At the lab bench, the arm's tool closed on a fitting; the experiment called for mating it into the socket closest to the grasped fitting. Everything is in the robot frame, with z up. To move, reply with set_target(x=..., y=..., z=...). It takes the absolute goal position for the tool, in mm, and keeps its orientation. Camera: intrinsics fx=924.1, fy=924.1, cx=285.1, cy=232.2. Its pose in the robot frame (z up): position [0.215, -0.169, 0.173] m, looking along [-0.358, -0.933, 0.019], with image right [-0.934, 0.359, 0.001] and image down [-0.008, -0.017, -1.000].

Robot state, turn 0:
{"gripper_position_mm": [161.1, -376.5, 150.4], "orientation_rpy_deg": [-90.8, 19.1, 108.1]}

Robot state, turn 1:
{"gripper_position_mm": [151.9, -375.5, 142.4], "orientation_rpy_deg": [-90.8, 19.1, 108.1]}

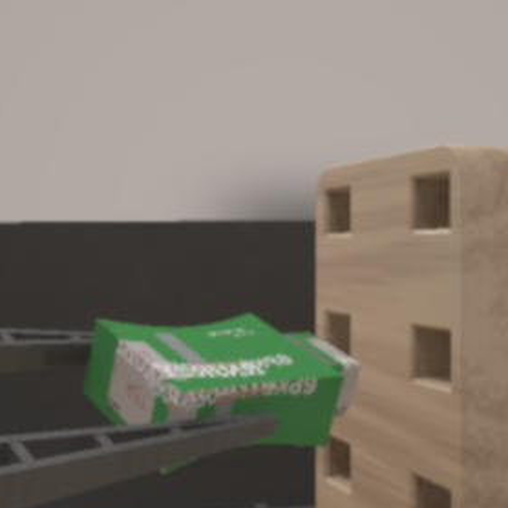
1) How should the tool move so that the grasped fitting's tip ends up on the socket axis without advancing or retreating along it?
set_target(x=151.9, y=-375.5, z=145.3)

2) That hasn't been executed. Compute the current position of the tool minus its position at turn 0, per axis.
[-9.2, 1.0, -8.0]

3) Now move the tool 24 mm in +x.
set_target(x=175.9, y=-375.5, z=142.4)
